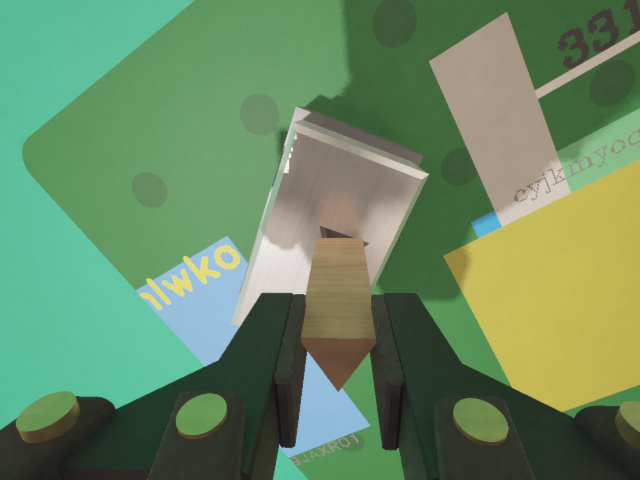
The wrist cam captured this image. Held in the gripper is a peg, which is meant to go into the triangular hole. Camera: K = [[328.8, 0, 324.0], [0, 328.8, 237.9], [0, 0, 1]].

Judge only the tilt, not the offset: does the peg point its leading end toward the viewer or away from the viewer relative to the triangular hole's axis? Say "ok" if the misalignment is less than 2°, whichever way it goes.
ok
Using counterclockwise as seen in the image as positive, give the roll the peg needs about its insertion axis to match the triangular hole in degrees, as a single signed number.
-21
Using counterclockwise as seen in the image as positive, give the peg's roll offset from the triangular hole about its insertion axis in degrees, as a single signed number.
21
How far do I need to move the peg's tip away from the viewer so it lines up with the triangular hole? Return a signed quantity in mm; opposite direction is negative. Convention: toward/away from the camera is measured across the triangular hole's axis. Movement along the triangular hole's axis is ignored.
0.1
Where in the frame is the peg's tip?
(339, 250)
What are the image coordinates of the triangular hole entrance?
(339, 247)
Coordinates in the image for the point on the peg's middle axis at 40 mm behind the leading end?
(338, 348)
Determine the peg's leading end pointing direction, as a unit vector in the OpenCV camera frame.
[0.05, -0.36, 0.93]
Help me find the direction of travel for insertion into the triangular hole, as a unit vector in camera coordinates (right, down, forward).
[0.04, -0.37, 0.93]
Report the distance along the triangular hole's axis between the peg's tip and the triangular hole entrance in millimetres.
1.7 mm
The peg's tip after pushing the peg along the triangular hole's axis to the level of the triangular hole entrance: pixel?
(339, 247)
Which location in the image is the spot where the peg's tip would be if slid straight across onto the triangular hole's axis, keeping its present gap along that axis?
(339, 250)
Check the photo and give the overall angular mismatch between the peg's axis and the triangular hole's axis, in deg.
1°
